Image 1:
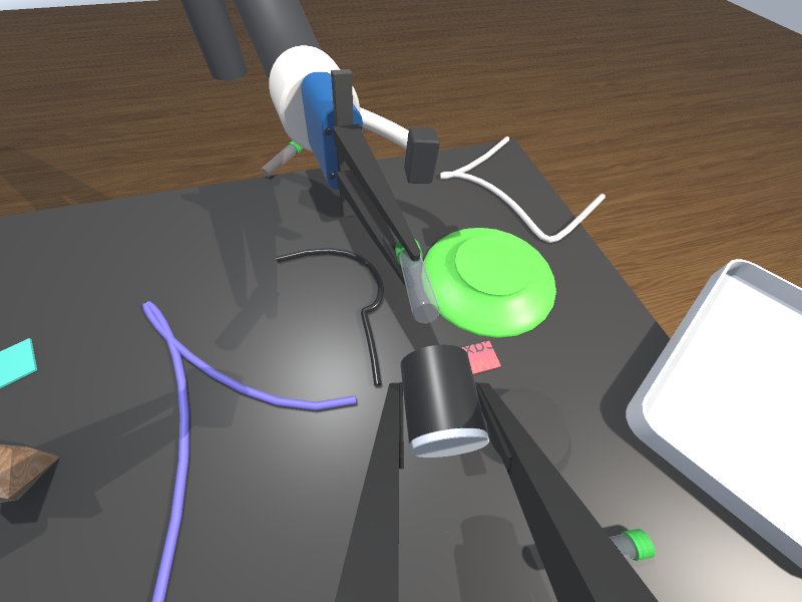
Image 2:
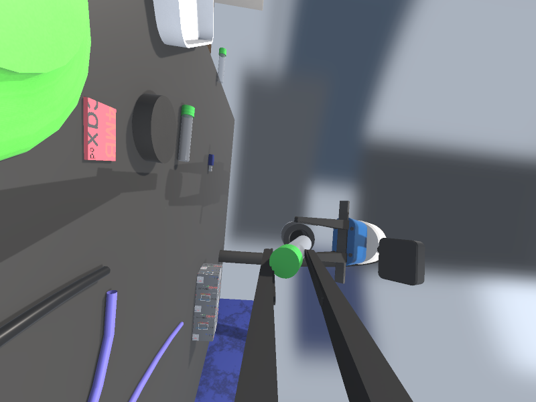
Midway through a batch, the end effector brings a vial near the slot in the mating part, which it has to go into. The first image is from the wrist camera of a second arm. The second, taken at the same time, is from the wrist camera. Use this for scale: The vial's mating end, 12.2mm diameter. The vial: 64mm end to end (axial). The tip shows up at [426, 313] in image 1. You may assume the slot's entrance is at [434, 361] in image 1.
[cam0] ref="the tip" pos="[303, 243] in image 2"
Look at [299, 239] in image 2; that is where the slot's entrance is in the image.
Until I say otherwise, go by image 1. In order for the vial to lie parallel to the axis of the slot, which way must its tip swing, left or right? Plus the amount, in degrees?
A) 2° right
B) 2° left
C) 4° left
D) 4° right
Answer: C

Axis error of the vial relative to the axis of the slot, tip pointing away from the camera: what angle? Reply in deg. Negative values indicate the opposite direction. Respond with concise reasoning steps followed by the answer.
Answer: Tip at [426, 313]
50 mm back along its center line: [410, 259]
If it were straight, that would be at [412, 235]
The difference has a component of 20.1 px away from the camera
At about 1.32 px/mm, that's 20.1 / 1.32 = 15.2 mm
Its back end leans asin(15.2 / 50) = 18° that way, so its tip points toward the camera
=> -18
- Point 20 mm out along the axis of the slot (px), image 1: [426, 319]
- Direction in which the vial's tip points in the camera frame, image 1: [0.11, 0.57, -0.81]
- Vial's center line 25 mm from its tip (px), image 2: [297, 249]
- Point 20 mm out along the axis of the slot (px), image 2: [303, 243]
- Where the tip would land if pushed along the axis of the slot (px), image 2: [298, 238]
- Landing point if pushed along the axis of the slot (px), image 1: [435, 361]
